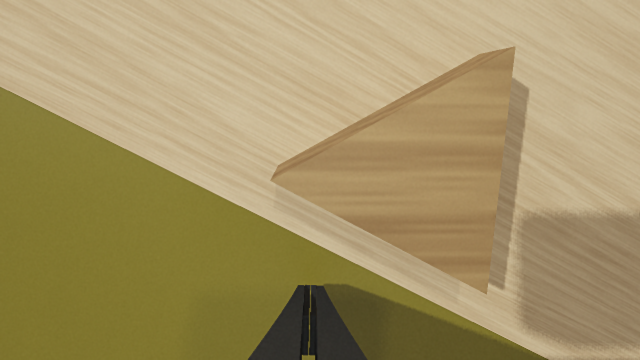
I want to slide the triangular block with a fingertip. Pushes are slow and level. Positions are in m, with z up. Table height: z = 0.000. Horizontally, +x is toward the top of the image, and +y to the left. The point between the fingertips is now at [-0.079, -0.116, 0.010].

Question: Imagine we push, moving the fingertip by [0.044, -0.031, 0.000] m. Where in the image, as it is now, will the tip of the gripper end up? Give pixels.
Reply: [413, 170]

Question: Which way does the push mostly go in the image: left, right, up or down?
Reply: up

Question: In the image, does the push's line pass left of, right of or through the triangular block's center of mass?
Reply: Through it

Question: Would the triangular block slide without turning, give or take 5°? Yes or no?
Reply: Yes

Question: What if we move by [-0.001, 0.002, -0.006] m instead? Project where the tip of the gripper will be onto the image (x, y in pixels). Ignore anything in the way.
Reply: [304, 295]
